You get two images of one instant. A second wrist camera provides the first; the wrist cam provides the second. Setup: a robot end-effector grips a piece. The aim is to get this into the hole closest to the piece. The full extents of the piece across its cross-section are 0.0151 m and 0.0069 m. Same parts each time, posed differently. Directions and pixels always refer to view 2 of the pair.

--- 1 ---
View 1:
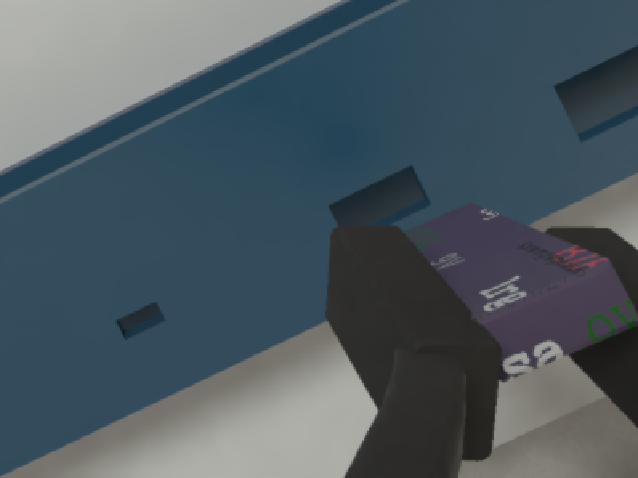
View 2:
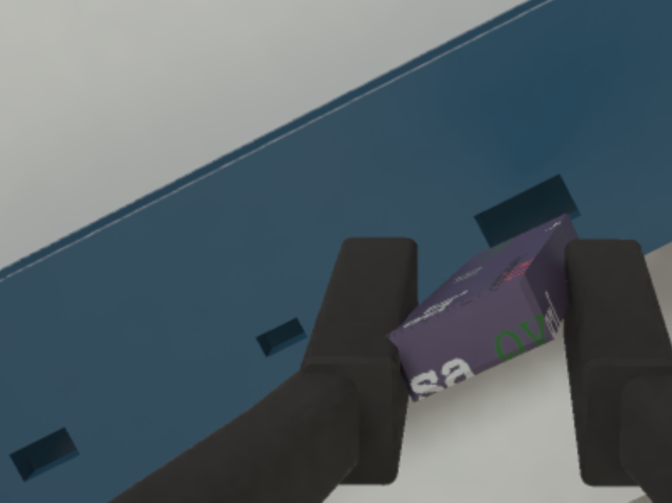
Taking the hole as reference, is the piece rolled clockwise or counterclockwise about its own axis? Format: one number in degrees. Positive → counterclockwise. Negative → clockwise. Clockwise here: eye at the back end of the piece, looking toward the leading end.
-1
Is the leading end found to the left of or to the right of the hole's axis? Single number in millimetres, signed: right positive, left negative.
1.0
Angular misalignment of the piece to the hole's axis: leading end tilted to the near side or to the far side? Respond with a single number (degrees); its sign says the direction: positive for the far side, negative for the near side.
9
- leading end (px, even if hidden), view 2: (530, 256)

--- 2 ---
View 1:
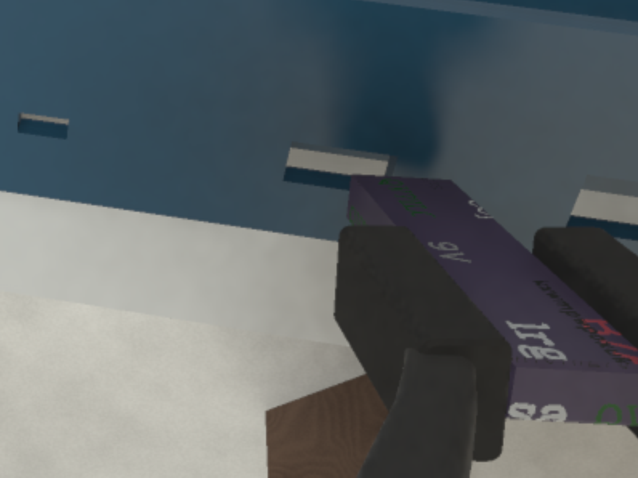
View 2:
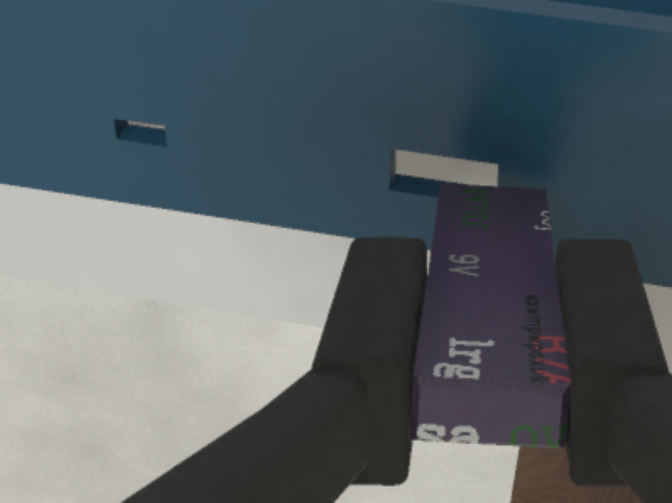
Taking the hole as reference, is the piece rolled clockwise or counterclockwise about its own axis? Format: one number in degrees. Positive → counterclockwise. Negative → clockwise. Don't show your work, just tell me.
1
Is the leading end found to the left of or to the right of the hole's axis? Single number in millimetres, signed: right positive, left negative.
8.0
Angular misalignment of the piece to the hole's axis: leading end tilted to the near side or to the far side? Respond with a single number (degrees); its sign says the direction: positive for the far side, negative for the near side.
21
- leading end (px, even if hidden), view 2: (491, 207)

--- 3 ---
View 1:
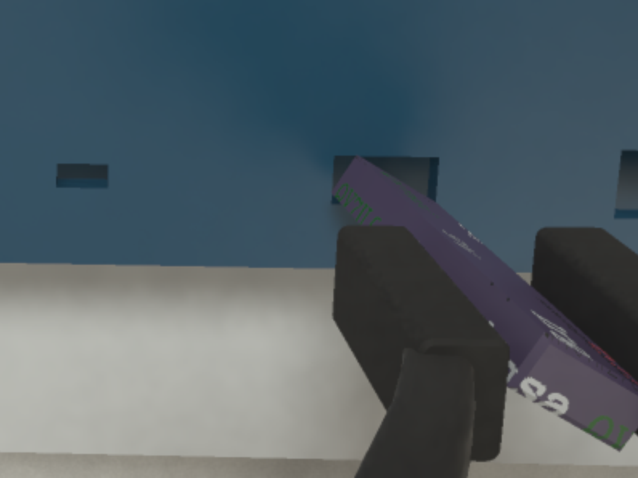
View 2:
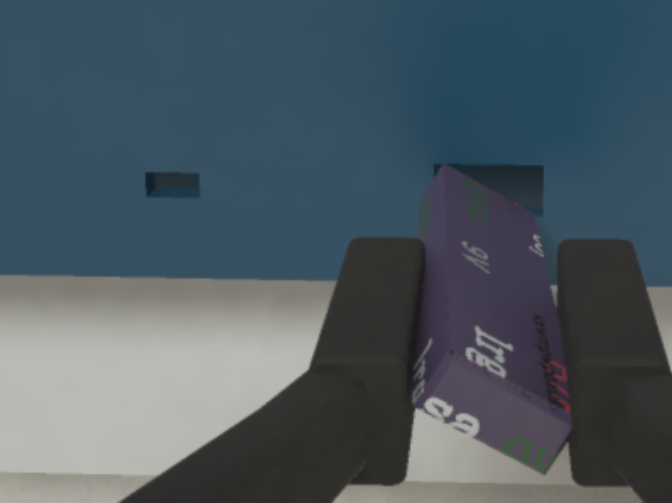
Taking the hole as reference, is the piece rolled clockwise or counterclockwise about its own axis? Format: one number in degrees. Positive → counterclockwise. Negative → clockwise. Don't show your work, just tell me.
-31
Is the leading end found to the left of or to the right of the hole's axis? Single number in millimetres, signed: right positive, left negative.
-1.5
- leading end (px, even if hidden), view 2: (476, 206)
